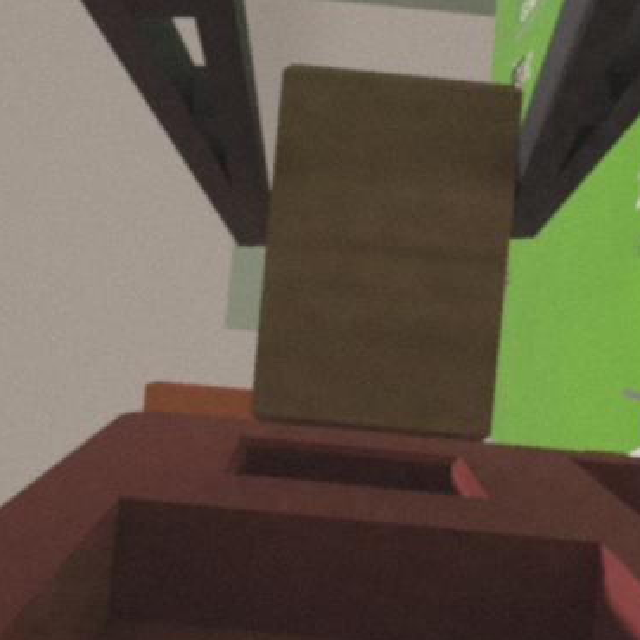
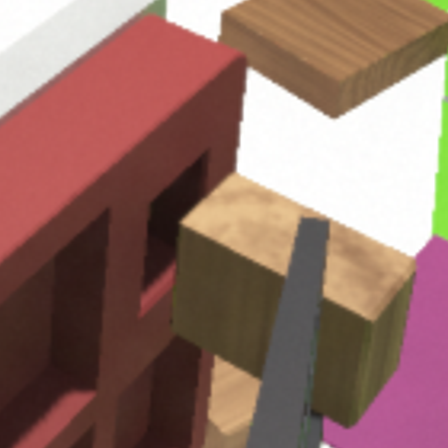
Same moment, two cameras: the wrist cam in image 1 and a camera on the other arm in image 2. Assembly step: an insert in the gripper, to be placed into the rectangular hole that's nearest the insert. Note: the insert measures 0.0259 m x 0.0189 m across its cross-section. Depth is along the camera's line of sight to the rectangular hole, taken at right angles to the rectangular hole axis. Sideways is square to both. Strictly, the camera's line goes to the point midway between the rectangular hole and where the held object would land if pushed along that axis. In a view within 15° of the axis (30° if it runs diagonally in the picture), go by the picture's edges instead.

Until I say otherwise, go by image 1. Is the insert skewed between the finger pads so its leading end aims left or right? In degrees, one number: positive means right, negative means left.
-7
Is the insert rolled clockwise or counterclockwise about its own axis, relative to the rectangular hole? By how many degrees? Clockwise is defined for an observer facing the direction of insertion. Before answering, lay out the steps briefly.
Across its leading end, its midline runs from (263, 408) to (467, 428)
Matched to the rectangular hole, that would run from (263, 408) to (467, 428)
So it's rolled about 0°
Final answer: 0°
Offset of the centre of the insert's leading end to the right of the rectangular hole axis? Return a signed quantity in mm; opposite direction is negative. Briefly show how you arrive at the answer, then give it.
Leading end at (365, 418), rectangular hole at (352, 463)
Gap along the axis ≈ 5.4 mm
Pushed straight in, it lands at (361, 464)
Its miss has a component of 8.7 px right
Scale that way ≈ 8.59 px/mm
Offset = 8.7 / 8.59 = 1.0 mm
Final answer: 1.0
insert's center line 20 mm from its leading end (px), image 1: (382, 248)
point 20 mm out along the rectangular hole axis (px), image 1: (369, 293)
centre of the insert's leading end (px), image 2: (199, 248)
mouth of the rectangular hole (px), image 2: (175, 232)
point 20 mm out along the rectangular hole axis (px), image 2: (266, 280)
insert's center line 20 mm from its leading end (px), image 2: (292, 297)
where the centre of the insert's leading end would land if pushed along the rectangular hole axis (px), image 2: (175, 236)
